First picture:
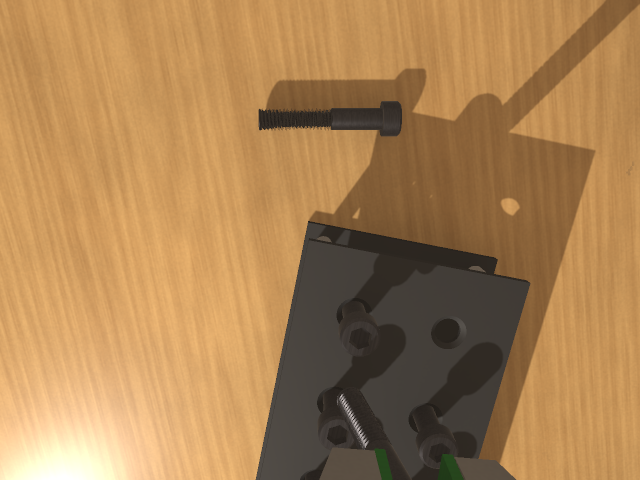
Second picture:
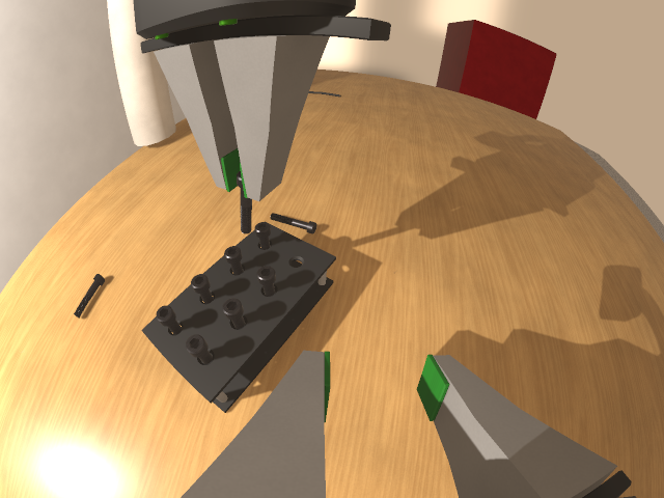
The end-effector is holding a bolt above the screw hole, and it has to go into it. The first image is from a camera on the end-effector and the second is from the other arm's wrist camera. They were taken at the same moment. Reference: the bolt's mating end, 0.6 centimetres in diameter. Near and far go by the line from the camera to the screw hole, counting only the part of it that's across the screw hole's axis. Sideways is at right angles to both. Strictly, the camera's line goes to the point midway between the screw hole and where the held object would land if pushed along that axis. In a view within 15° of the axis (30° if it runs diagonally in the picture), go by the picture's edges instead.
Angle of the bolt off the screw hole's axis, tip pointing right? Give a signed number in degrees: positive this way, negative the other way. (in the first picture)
-10
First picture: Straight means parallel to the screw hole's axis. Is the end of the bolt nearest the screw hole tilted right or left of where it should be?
left
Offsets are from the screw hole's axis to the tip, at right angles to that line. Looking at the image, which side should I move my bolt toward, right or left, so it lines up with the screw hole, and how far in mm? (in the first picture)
Right, 27.3 mm
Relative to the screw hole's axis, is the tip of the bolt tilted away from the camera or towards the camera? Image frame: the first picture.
Towards
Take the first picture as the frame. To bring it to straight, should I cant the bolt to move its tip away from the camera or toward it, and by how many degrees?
Tip away from the camera, 6°
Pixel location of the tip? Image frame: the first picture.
[349, 398]
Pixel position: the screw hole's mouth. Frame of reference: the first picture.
[448, 332]
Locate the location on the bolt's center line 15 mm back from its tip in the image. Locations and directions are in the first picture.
[370, 439]
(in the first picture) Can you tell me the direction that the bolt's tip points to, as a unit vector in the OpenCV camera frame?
[-0.21, -0.23, 0.95]
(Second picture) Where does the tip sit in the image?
[246, 230]
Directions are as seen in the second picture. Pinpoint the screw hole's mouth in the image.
[296, 261]
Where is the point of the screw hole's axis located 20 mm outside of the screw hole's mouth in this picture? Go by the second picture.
[295, 236]
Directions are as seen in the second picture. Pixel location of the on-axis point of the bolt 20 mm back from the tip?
[246, 203]
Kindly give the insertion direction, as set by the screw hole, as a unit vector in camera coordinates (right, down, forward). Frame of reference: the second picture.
[-0.06, 0.69, 0.72]
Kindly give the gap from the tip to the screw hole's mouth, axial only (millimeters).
20.5 mm
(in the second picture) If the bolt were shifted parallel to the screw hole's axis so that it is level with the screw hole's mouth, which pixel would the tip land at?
[251, 255]
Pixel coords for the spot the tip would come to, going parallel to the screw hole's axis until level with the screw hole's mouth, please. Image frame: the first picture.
[342, 358]
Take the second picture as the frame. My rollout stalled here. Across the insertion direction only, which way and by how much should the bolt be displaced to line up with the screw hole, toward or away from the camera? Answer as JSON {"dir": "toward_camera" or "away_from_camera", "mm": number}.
{"dir": "toward_camera", "mm": 9.7}
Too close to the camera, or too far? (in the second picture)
Too far.
